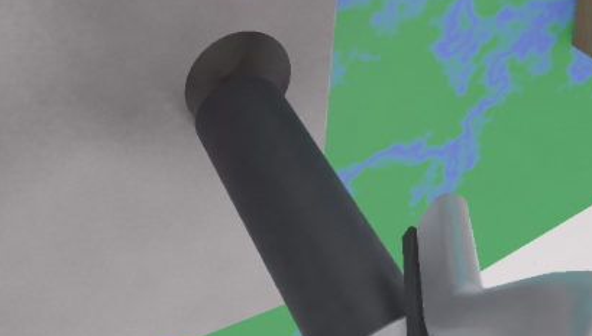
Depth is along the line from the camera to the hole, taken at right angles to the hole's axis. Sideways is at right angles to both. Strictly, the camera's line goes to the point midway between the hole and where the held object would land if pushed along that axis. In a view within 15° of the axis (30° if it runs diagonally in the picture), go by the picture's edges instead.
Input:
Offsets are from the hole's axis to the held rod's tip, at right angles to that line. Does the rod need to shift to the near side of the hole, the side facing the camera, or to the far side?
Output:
near
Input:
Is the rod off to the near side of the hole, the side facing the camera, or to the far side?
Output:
far
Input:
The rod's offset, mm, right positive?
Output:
-3 mm
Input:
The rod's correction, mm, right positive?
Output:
3 mm
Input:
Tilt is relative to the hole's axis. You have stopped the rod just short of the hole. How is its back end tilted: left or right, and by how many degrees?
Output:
Left, 6°
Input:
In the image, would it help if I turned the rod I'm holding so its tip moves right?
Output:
No
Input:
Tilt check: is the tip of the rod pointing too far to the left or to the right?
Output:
right
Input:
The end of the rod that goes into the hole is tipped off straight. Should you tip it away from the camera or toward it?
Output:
away
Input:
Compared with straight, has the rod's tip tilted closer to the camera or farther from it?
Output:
Closer to the camera.
